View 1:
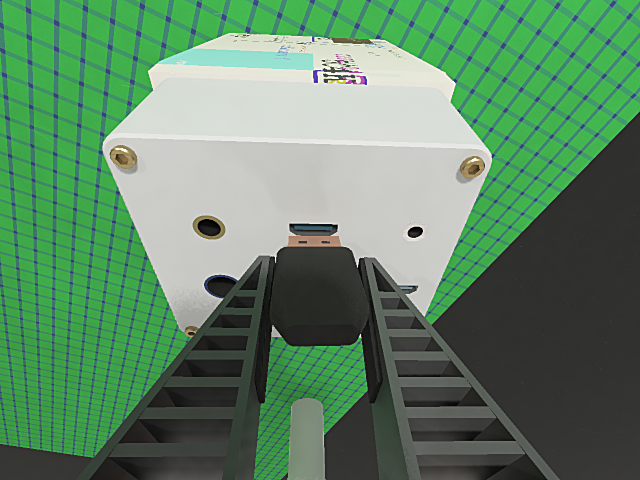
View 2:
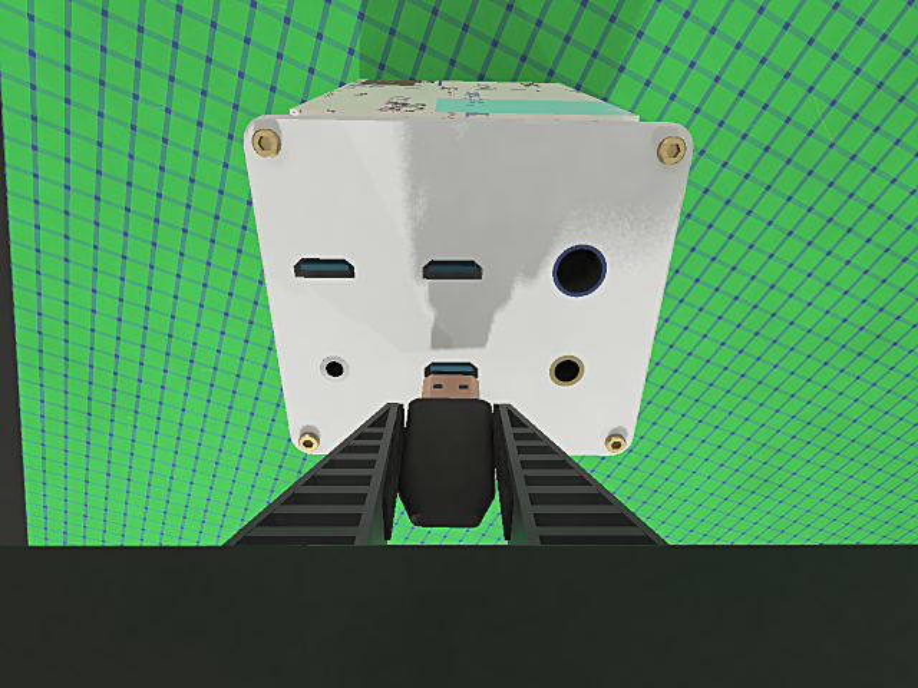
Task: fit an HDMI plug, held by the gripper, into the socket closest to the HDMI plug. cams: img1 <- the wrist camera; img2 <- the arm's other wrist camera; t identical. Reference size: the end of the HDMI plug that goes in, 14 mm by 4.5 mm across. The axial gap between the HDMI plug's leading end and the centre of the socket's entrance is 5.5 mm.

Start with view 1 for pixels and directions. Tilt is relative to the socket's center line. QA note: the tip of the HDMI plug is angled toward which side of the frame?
Left
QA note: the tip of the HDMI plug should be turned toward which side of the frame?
Right
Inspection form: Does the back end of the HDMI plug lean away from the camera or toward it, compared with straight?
The back end leans 16° toward the camera.
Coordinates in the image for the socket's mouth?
[313, 230]
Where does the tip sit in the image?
[313, 242]
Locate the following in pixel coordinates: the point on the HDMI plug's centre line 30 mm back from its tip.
[319, 309]
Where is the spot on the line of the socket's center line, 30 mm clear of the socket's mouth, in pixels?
[313, 316]
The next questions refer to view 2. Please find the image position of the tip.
[451, 380]
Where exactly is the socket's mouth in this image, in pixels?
[451, 370]
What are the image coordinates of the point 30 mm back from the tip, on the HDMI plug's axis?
[446, 486]
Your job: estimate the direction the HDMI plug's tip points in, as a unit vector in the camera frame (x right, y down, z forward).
[0.02, -0.67, 0.75]
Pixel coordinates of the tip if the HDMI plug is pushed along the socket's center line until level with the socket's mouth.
[451, 370]
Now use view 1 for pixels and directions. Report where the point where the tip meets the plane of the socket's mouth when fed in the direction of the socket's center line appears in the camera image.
[313, 230]
